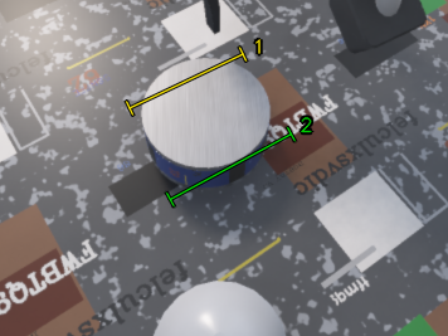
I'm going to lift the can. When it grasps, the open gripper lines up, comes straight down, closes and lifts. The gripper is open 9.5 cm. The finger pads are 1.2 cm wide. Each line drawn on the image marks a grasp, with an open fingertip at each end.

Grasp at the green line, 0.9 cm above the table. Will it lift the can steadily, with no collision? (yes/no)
no
